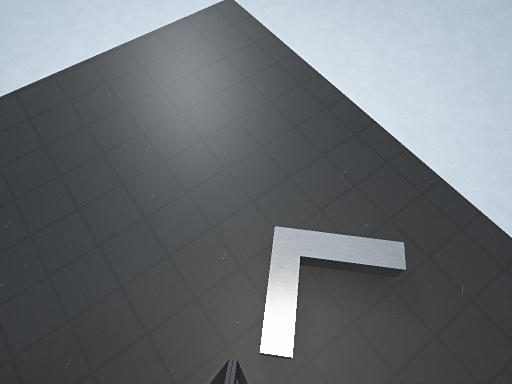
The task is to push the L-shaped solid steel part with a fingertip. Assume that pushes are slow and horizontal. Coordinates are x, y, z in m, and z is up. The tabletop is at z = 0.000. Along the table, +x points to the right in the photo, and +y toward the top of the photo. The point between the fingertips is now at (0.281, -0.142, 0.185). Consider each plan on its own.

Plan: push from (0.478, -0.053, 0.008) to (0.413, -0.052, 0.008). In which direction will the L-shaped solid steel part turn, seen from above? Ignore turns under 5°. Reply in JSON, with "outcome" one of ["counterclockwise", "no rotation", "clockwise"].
{"outcome": "no rotation"}

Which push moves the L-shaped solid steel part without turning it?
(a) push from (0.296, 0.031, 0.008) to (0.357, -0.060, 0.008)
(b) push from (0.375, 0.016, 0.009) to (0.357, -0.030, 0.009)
(b)

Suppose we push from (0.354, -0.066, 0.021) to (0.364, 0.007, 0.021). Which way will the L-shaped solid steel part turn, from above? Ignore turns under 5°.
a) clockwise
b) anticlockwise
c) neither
b

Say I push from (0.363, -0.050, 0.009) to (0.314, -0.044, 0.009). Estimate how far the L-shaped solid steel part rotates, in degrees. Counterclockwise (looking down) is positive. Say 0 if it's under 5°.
0

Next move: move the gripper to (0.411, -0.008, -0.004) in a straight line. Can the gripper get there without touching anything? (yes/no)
no

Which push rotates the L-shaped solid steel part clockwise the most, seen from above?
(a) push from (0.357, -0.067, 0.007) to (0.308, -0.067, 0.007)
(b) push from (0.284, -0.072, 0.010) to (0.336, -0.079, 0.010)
(a)

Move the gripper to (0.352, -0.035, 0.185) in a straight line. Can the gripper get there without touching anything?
Yes

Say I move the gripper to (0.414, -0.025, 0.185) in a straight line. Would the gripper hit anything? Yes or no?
No

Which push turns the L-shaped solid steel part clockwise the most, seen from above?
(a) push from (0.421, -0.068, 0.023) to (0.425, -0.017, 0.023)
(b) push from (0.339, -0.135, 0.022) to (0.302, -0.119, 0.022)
(b)
